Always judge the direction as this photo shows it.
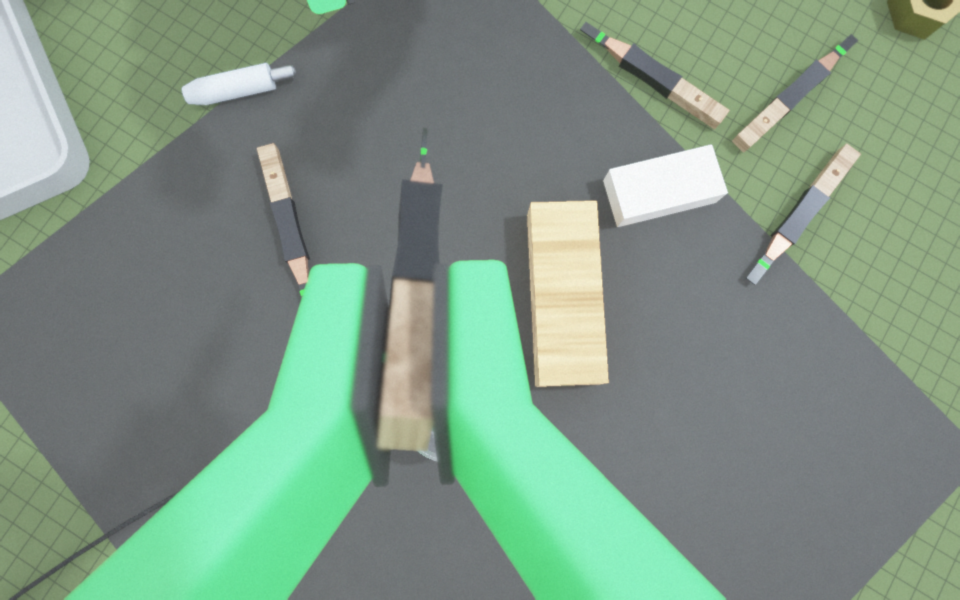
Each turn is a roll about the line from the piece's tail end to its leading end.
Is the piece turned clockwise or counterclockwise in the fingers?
Clockwise
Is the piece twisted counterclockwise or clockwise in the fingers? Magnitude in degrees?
10° clockwise
